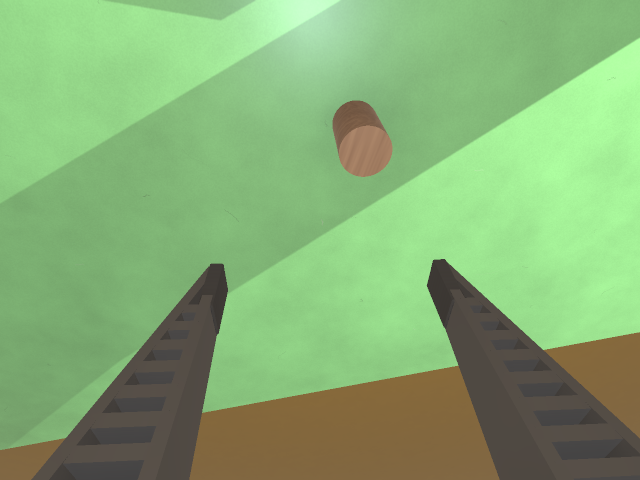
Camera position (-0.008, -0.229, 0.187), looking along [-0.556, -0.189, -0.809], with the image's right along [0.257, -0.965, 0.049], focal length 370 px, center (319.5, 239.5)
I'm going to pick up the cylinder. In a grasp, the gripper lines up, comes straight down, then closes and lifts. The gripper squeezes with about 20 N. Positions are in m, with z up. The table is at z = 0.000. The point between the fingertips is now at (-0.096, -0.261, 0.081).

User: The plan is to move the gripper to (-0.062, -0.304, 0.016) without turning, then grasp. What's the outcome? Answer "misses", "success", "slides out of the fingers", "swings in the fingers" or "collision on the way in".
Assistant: collision on the way in

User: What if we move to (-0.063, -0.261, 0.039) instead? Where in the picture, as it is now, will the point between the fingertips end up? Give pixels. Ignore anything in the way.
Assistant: (343, 151)

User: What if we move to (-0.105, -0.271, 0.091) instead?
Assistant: (349, 315)

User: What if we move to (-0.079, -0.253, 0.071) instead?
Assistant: (318, 219)
